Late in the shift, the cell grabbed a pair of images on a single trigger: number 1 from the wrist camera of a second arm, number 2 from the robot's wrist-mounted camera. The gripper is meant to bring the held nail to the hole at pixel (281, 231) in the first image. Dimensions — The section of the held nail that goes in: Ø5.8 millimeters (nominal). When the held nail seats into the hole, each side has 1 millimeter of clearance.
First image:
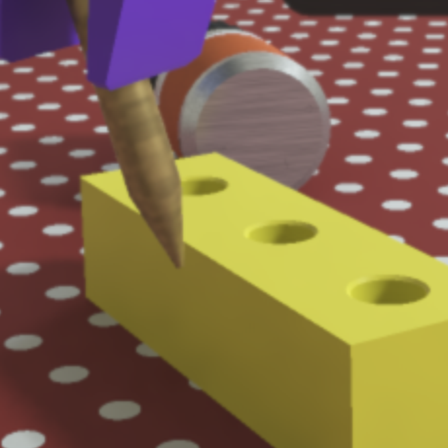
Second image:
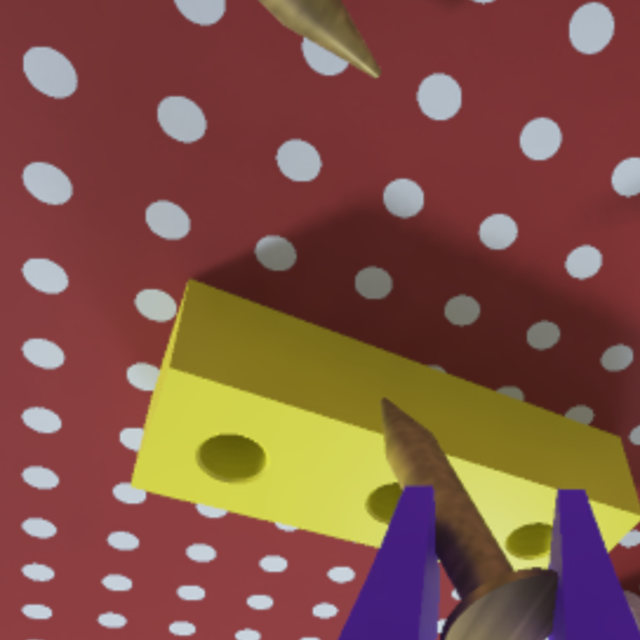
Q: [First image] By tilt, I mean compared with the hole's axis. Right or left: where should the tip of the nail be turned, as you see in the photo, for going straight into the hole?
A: left
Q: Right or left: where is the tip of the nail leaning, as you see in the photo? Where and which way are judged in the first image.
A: right
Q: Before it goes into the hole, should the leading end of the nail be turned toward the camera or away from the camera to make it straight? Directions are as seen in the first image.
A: away
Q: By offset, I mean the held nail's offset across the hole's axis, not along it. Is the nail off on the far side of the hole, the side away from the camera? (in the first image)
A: No
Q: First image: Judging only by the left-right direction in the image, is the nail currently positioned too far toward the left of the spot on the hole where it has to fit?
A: Yes
